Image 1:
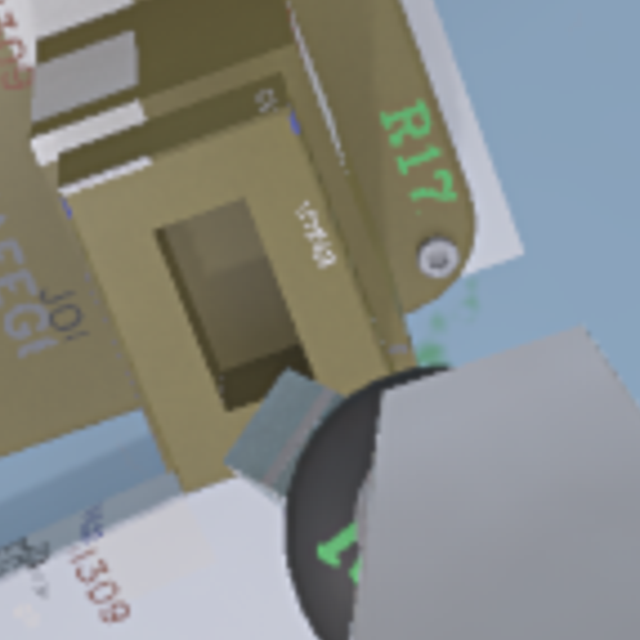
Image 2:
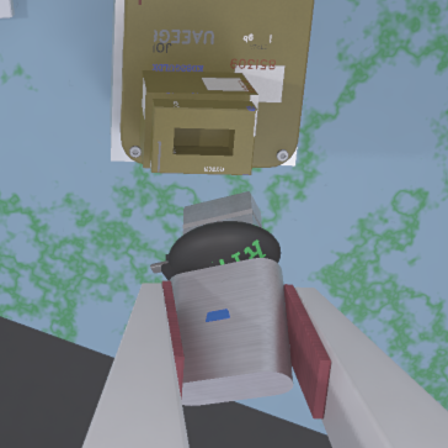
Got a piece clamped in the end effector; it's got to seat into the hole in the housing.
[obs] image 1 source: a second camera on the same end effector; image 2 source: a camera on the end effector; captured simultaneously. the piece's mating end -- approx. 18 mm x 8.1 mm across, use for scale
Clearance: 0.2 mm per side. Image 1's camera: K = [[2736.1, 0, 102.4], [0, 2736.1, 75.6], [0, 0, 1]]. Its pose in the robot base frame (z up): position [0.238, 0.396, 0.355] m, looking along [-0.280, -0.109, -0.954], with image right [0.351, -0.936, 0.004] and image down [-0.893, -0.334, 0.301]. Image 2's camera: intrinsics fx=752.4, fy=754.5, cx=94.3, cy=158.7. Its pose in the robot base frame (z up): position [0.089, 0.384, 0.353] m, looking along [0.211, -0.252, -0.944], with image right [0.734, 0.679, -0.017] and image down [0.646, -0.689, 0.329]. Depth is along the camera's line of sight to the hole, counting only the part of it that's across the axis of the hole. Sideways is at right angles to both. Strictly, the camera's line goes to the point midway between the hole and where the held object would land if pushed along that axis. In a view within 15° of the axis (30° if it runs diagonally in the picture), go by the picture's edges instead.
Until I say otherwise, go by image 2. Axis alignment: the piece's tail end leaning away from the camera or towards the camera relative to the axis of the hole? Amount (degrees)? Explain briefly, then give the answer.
Tip at (221, 207)
30 mm back along its center line: (225, 309)
If it were straight, that would be at (241, 261)
The difference has a component of 48.7 px away from the camera
At about 3.94 px/mm, that's 48.7 / 3.94 = 12.4 mm
Its tail end leans asin(12.4 / 30) = 24° that way, so its tip points towards the camera
So: away, 24°
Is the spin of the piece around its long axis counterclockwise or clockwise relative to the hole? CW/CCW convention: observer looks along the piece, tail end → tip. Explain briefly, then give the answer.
Across its tip, its midline runs from (190, 215) to (253, 200)
Matched to the hole, that would run from (188, 205) to (255, 210)
So it's rolled about 27° counterclockwise
So: counterclockwise
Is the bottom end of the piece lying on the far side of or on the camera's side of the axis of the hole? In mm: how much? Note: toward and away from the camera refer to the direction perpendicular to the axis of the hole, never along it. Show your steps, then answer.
Image 2: tip at (221, 207), hole at (203, 142)
Image 1: tip at (329, 476), hole at (235, 306)
Let g be the gap along the axis, d the offset away from image 2's camera, and s the offset to the right in image 2
s ≈ -1.7 mm
In image 2 it looks 17.5 mm out along the axis: 0.33 g + 0.94 d + 0.01 s = 17.5
In image 1 it looks 13.1 mm out along the axis: 0.38 g - 0.55 d - 0.74 s = 13.1
Solving: g = 38.5 mm, d = 5.1 mm
So: far side, 5.1 mm
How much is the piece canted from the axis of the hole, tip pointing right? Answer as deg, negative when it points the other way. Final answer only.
14
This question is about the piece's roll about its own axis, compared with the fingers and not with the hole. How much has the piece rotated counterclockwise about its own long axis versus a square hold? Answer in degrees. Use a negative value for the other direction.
28
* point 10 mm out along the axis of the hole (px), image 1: (241, 352)
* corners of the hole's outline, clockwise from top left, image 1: (152, 230), (244, 197), (316, 381), (226, 413)
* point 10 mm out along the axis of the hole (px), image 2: (207, 152)
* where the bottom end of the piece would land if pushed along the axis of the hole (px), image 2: (203, 158)
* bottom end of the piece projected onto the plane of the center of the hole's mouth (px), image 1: (292, 281)
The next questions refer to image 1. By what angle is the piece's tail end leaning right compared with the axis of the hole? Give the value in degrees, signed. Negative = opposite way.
28
